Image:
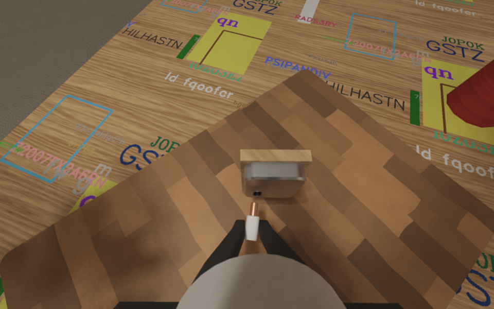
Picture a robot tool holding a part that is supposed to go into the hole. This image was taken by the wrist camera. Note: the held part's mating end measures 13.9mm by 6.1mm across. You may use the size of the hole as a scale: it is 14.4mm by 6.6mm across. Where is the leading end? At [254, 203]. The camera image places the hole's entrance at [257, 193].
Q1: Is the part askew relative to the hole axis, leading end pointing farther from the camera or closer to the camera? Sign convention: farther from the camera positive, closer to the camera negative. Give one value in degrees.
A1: -3
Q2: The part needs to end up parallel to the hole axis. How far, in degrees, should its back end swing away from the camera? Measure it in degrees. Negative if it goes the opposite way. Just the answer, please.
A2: -3
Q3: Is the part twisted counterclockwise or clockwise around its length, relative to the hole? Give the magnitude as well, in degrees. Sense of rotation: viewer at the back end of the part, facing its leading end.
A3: Can't tell exactly from this view: somewhere between 18 deg clockwise and 12 deg counterclockwise. I'd look again from closer, or from another side.
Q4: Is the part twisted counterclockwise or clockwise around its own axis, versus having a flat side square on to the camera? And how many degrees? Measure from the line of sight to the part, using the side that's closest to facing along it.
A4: Can't tell exactly from this view: probably between 11 deg clockwise and 19 deg counterclockwise. I'd look again from closer, or from another side.
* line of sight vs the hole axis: 76 deg
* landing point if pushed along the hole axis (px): [254, 195]
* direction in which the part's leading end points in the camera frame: [0.13, -0.92, 0.38]
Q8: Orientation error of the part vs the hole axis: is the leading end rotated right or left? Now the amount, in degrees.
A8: right, 7 deg
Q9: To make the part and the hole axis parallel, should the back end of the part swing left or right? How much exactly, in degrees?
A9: right, 7 deg
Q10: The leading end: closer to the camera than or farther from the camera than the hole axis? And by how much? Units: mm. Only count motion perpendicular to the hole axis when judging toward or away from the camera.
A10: Hard to tell from this view: probably between 0.0 mm and 15.0 mm farther. I'd look again from closer, or from another side.
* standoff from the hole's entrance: 7.4 mm
